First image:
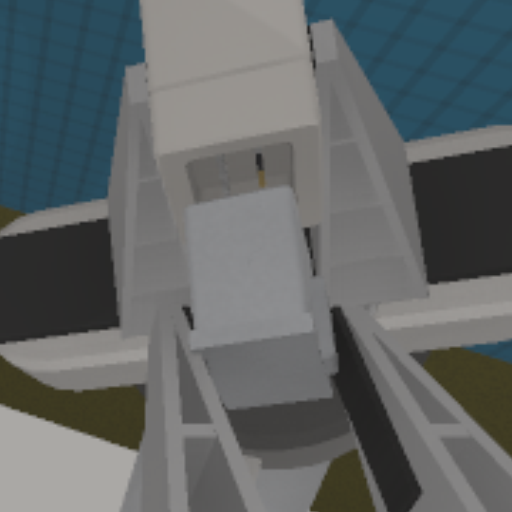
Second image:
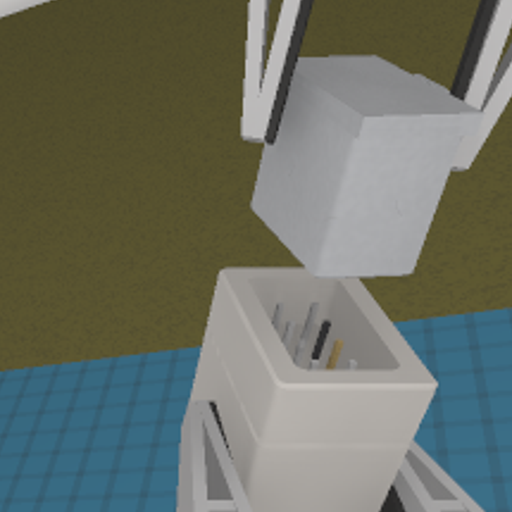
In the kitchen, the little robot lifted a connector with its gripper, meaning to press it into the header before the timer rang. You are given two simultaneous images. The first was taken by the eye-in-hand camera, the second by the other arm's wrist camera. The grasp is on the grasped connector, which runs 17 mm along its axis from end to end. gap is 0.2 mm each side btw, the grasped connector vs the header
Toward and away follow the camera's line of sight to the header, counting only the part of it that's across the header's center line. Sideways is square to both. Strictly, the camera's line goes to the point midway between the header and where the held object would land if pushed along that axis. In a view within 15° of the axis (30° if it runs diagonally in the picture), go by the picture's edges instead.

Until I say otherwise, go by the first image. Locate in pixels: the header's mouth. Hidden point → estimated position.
(244, 192)

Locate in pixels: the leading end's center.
(249, 234)

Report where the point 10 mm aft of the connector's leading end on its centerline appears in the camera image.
(259, 317)

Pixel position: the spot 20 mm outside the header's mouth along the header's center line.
(264, 352)

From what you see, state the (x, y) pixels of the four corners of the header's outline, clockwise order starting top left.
(183, 161), (293, 140), (298, 220), (203, 236)

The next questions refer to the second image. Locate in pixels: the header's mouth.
(319, 320)

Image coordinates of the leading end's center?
(325, 238)

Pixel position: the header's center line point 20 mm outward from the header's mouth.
(376, 145)

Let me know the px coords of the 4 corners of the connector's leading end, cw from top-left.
(247, 206), (334, 203), (415, 276), (314, 280)

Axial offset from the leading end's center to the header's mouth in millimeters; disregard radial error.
7.7 mm

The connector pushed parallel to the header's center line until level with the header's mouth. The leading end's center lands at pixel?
(306, 299)

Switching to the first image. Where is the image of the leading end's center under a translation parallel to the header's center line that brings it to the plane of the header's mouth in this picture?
(241, 173)

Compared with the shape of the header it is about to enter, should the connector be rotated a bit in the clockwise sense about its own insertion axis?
Yes

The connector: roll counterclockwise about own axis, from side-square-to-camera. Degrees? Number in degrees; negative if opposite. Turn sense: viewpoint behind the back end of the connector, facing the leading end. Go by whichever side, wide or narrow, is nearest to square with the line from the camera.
5.6

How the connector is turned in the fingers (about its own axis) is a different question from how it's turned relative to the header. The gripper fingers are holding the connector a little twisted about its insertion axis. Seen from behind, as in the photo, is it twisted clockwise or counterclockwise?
Counterclockwise

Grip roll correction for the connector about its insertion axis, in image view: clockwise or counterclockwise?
clockwise

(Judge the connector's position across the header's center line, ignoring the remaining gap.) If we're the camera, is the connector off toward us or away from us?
toward us

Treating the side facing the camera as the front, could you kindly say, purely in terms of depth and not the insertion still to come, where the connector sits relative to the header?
In front of it

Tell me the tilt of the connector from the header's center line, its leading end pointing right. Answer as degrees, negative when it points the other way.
0.4

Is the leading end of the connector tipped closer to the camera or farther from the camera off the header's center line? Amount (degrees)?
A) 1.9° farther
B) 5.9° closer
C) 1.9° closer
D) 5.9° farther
A

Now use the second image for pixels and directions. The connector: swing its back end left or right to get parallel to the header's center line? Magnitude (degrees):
1.1° right

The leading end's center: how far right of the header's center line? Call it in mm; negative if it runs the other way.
-2.0

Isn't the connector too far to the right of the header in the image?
No
